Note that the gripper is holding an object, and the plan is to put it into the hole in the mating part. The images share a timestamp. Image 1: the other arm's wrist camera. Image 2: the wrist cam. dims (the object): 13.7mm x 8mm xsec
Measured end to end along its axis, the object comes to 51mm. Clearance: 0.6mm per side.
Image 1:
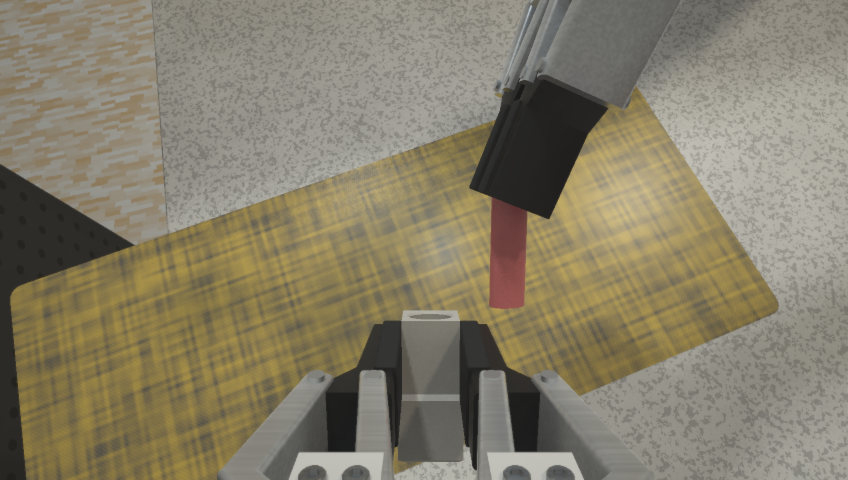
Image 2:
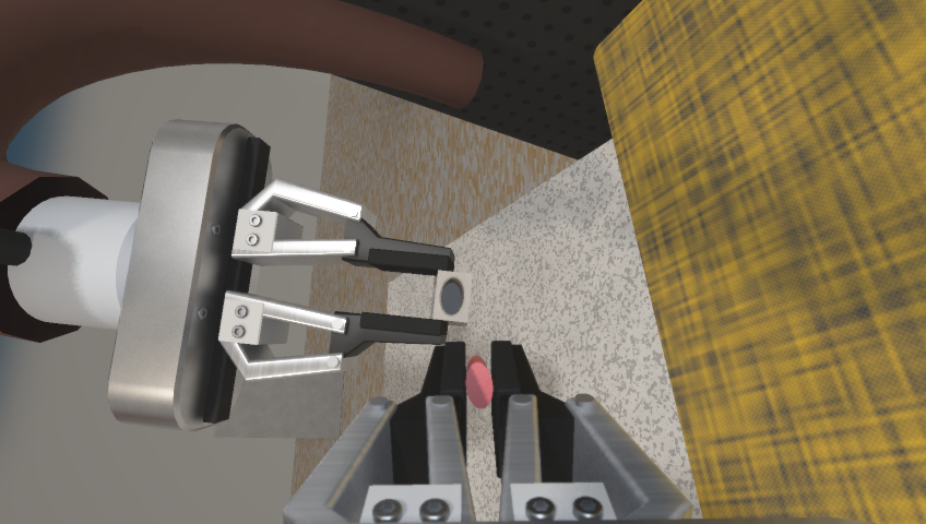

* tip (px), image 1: (506, 305)
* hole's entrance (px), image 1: (430, 315)
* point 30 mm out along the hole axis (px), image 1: (430, 230)
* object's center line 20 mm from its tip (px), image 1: (508, 253)
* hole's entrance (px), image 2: (452, 296)
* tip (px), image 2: (477, 372)
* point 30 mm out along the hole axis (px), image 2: (455, 291)
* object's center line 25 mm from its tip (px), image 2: (478, 378)
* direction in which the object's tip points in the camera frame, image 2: [0.01, 0.13, 0.99]
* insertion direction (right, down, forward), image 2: [-0.05, 0.12, 0.99]
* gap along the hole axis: 0.4 mm
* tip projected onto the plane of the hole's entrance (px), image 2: (477, 372)
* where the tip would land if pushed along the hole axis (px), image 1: (506, 306)
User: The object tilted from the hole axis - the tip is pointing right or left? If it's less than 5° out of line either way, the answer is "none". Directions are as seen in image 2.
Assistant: none
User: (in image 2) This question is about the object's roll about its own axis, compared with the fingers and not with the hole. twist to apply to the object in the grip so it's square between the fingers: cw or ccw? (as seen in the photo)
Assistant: cw
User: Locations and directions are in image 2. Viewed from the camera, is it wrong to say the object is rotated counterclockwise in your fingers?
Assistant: No
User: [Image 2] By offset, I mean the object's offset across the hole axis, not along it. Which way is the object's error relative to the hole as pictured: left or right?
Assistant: Right
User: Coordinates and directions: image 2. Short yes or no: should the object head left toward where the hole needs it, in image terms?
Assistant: Yes
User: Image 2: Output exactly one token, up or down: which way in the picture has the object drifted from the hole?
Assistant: down
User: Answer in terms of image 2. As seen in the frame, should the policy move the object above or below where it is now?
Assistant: Above
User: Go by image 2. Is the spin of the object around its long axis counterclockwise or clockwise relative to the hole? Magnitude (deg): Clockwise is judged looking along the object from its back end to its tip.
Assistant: counterclockwise, 12°
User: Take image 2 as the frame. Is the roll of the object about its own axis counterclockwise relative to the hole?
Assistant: yes
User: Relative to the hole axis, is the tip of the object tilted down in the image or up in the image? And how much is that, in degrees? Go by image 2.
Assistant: down, 1°
